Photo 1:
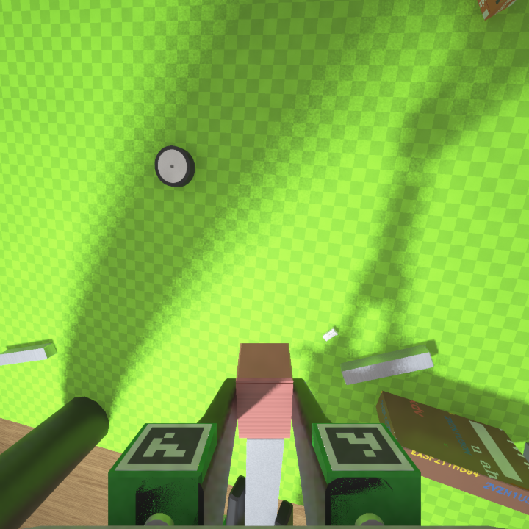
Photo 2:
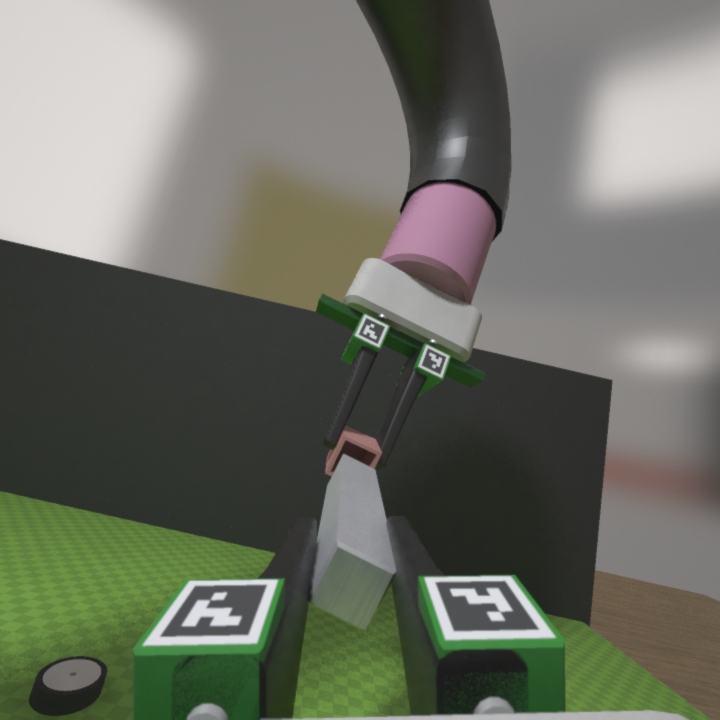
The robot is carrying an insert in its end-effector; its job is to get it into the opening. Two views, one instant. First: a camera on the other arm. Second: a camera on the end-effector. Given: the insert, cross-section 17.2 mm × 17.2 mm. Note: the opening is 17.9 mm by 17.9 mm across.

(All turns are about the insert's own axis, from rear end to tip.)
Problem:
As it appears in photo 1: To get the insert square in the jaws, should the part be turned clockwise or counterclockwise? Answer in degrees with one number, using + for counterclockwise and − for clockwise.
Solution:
-27
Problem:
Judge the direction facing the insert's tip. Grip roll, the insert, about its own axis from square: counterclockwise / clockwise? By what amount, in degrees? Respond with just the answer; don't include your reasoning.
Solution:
Counterclockwise, 27°
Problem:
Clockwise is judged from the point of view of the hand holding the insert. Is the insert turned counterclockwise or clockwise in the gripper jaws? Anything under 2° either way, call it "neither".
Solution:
Clockwise
